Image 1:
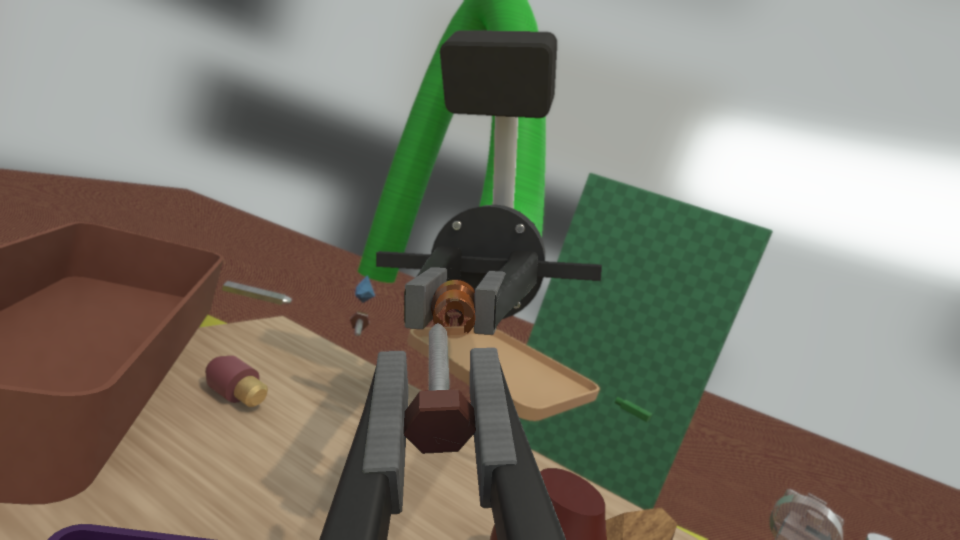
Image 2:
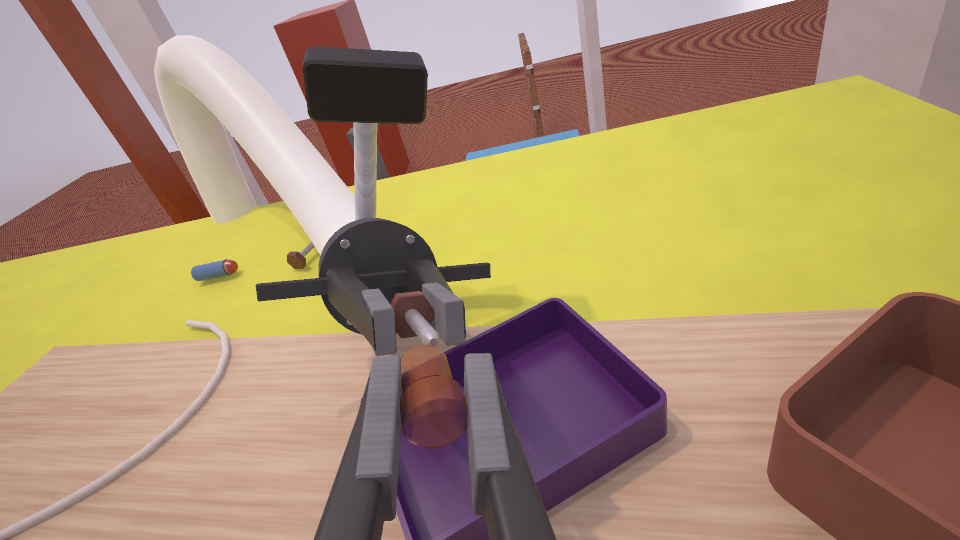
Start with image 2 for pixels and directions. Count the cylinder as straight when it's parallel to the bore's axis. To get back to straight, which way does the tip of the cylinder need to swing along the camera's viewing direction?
Away from the camera
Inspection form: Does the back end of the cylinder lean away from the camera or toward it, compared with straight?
The back end leans 21.1° away from the camera.
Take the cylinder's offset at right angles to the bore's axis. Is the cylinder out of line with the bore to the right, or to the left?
right
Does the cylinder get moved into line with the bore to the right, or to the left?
left
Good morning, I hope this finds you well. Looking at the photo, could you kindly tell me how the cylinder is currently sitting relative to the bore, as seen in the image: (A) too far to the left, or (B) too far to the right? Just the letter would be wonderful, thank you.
B
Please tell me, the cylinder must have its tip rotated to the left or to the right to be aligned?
To the left.
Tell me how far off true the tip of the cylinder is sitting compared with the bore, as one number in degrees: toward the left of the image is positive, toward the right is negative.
-7.9°
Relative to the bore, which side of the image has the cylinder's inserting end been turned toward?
Right
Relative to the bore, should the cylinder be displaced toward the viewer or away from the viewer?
Toward the viewer
